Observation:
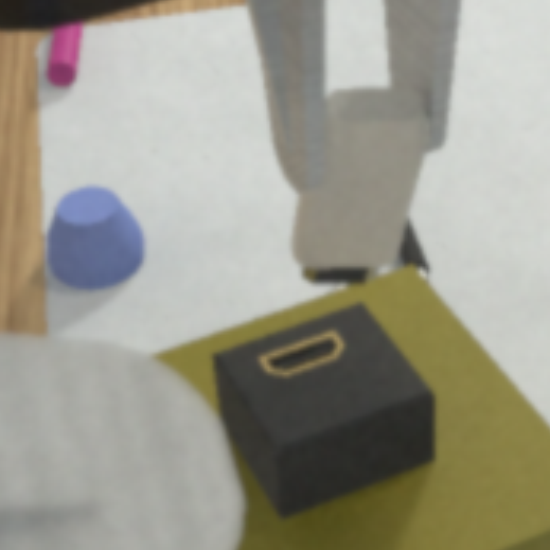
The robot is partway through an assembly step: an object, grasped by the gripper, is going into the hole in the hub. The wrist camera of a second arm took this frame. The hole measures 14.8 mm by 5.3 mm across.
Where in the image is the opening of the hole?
(304, 355)
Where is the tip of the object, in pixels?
(337, 275)
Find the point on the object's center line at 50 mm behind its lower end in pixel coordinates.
(375, 106)
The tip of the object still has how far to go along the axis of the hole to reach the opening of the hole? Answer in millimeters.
22.2 mm
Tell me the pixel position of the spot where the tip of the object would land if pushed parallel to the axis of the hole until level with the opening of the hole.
(341, 361)
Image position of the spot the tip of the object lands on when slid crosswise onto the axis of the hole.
(298, 269)
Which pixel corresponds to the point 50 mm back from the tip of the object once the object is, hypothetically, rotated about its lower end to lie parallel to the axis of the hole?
(327, 45)
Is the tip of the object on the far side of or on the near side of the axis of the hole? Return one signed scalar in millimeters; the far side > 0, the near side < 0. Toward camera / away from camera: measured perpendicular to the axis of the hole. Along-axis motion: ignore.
-2.3
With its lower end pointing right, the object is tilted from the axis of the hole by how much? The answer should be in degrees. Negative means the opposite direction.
-8
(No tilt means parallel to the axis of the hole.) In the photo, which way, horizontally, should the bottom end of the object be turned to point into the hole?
Right
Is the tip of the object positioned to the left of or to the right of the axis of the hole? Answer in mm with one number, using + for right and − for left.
+7.4
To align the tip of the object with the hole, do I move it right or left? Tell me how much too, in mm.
left, 7.4 mm
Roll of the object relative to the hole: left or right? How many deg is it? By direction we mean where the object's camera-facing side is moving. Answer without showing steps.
left, 20°
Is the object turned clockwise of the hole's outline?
Yes.
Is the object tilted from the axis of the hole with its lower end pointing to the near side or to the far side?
far side
